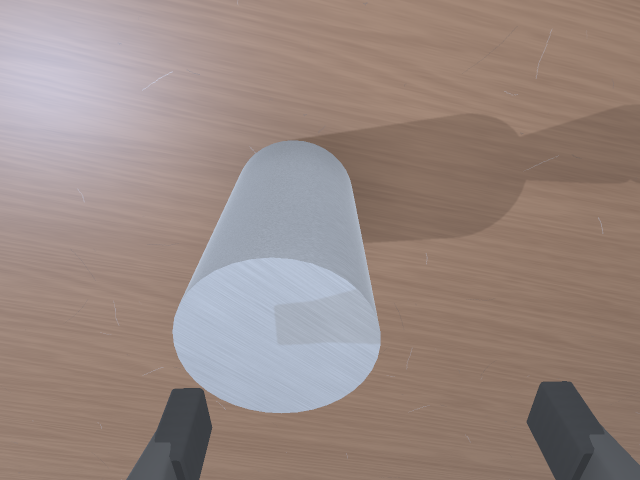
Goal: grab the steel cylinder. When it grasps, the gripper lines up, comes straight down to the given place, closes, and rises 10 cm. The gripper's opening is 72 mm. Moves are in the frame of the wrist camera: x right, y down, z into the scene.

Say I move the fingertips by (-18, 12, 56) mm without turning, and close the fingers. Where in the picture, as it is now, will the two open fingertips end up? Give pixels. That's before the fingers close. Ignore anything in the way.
(200, 376) and (401, 373)

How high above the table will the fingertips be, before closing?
86 mm

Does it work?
No.
